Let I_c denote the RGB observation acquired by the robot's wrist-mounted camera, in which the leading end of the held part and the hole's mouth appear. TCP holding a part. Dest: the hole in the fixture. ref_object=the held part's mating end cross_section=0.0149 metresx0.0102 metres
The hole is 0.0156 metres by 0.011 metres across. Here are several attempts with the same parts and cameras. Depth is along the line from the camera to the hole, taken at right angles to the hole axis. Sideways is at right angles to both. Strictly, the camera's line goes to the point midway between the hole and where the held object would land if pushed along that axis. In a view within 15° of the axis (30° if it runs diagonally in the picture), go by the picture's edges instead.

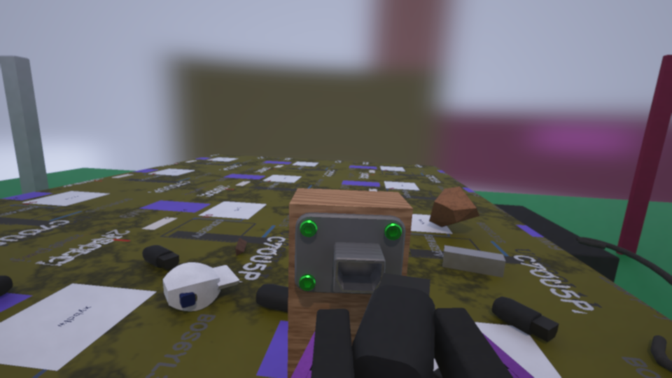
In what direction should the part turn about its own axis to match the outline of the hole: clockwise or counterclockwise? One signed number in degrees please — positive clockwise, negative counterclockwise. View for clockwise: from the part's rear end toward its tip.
3
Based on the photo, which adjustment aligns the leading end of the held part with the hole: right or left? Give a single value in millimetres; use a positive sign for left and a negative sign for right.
14.2
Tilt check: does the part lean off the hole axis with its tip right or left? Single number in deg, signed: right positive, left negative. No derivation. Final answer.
18
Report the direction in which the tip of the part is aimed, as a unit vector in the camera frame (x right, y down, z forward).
[0.31, -0.20, 0.93]
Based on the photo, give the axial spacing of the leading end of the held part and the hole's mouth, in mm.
10.1

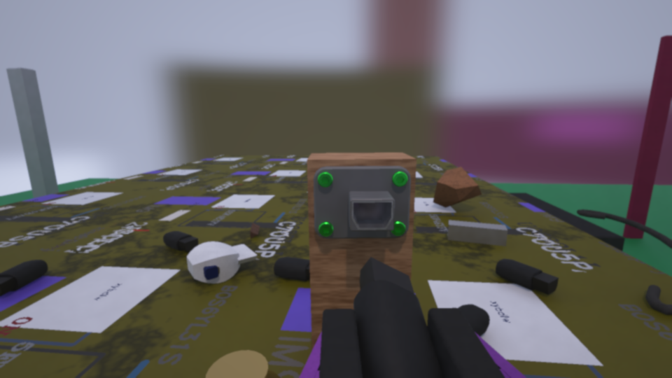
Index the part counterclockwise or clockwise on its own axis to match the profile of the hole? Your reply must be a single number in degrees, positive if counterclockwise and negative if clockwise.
31
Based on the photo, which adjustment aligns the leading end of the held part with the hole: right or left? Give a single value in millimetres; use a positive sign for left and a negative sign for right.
-4.3
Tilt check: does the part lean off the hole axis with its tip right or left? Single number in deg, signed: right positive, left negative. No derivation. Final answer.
5
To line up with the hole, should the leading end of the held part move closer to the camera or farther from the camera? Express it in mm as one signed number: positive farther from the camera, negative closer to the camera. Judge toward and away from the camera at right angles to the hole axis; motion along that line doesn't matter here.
-10.9
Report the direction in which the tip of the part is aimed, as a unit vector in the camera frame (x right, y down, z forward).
[0.00, -0.43, 0.90]
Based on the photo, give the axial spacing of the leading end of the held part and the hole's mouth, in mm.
30.6

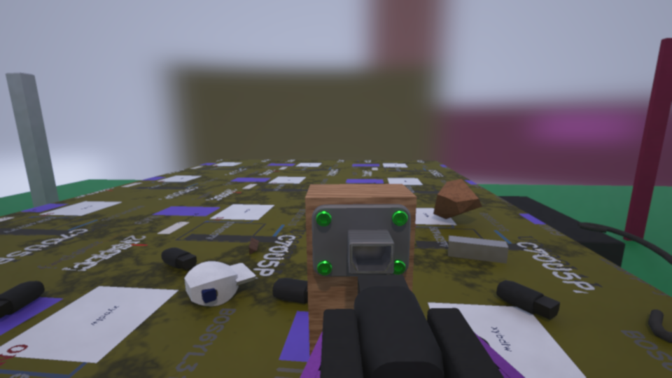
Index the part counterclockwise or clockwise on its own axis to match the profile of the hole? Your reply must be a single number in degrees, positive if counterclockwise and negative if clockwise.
0
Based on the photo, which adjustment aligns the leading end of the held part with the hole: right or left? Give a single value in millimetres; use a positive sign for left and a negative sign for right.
0.0
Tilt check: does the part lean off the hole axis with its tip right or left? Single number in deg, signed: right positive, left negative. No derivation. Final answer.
0
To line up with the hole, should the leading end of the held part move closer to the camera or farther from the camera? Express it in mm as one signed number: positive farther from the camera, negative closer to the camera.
0.0
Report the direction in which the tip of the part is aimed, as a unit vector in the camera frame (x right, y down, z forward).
[-0.01, -0.21, 0.98]
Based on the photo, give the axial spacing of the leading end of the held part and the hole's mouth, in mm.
23.7

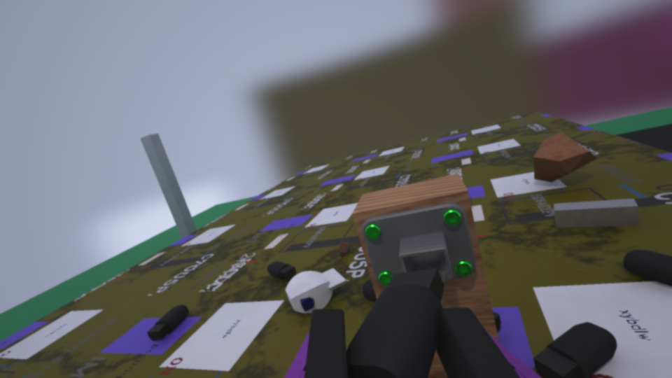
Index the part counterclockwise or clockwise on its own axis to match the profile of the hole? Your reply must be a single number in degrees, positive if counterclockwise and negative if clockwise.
-9
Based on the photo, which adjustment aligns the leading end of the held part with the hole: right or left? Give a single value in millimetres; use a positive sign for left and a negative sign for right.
-1.9
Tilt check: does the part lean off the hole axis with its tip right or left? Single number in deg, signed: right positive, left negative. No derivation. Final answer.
15
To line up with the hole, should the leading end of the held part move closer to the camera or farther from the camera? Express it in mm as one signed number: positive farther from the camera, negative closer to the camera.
5.8
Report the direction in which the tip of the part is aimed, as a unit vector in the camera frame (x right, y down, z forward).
[0.48, -0.33, 0.82]
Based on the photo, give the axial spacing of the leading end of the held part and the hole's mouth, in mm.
21.7

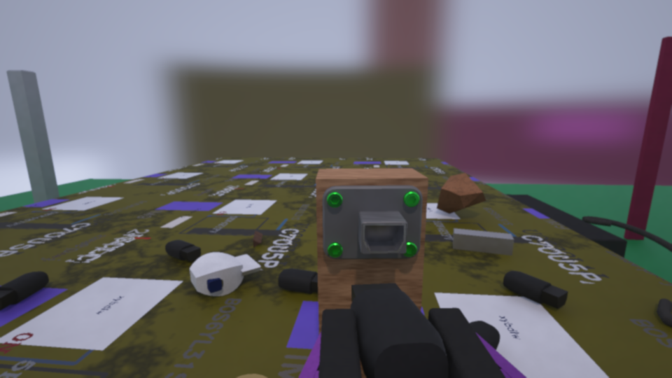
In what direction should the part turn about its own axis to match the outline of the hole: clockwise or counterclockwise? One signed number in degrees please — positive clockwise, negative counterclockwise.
0
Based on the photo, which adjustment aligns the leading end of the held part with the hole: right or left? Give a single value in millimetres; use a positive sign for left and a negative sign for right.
-10.2
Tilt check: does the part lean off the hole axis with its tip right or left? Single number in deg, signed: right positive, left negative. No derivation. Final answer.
-7
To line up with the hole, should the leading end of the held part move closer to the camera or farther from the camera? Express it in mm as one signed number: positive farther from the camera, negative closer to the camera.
-9.4
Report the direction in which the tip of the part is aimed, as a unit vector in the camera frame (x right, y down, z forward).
[-0.08, -0.04, 1.00]
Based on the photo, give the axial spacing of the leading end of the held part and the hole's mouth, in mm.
24.4

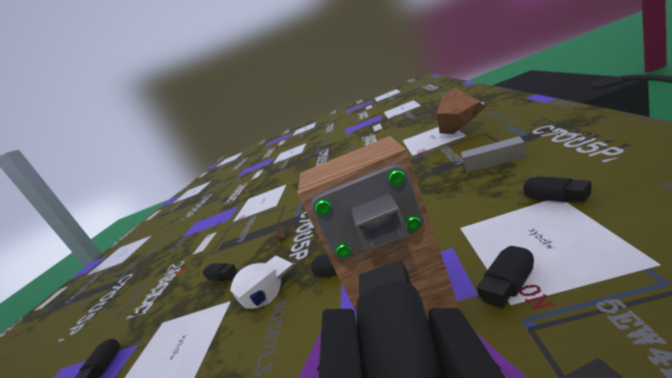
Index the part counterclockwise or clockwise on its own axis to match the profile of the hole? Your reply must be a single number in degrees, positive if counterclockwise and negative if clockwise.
-4
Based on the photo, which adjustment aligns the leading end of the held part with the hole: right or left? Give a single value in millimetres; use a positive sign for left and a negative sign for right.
-5.1
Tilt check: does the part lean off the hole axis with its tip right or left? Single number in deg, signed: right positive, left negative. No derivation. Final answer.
8
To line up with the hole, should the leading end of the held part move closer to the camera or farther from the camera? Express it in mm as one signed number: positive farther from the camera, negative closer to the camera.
-3.1
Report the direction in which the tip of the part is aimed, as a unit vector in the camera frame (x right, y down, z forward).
[0.06, -0.40, 0.92]
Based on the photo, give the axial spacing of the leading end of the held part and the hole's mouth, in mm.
24.1

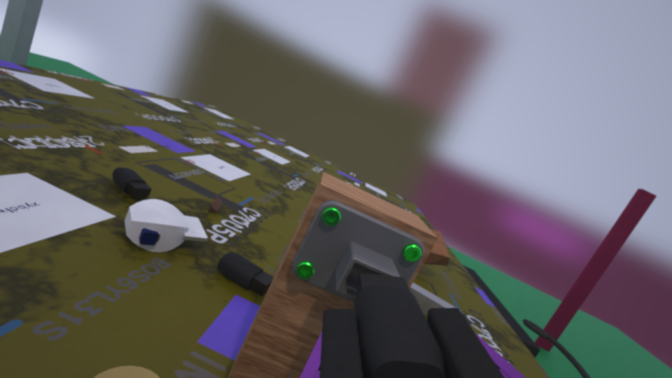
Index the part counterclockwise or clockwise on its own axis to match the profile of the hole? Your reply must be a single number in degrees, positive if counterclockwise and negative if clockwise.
-18
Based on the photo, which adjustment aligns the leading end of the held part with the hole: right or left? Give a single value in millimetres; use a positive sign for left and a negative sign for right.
3.2
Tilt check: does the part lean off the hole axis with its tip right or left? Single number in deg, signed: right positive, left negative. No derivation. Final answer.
0
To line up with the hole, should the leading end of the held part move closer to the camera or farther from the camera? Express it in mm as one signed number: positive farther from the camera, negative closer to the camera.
-1.4
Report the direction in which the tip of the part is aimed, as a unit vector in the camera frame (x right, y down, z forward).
[-0.01, -0.21, 0.98]
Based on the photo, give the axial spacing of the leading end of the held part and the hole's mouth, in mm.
1.2

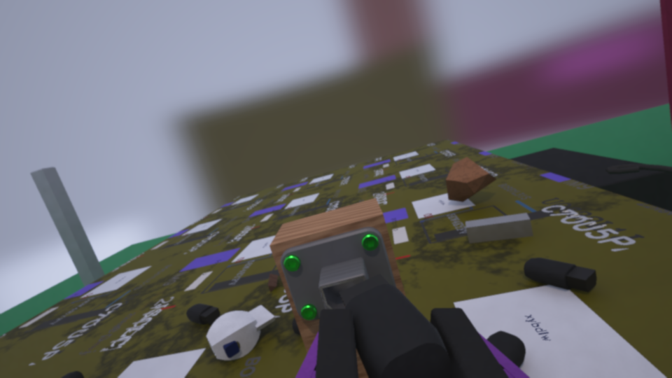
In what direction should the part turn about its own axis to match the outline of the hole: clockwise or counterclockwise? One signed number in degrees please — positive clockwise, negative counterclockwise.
4
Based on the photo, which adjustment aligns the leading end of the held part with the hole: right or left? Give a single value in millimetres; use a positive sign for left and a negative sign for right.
6.5
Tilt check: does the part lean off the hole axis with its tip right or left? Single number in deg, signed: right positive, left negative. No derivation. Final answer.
-12
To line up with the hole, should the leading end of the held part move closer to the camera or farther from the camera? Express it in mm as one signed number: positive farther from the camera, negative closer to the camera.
6.6
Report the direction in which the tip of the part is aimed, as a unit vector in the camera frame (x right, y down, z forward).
[-0.19, -0.09, 0.98]
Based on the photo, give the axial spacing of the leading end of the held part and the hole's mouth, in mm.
12.1
